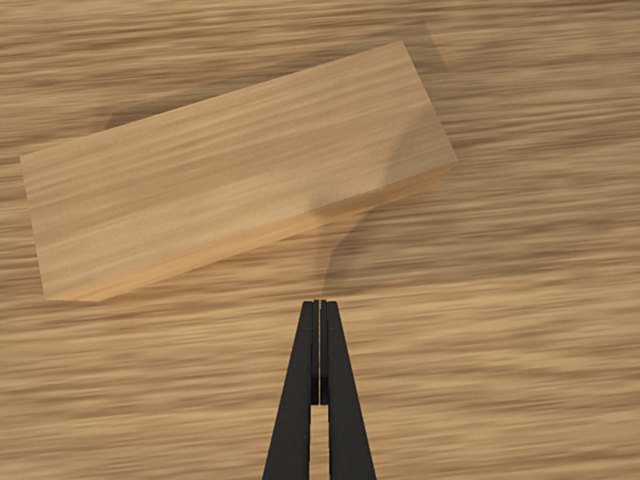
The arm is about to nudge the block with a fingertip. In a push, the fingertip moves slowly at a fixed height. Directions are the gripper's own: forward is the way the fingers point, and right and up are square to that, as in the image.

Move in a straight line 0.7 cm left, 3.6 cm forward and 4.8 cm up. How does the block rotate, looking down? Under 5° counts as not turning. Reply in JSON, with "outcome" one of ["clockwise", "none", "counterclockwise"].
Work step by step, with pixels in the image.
The push goes from (319, 312) to (302, 159).
In the image, it goes mostly up.
The center of mass is at (246, 173).
The push's line passes right of the center of mass.
Pushing up, right of the center of mass, turns it counterclockwise.
Answer: {"outcome": "counterclockwise"}
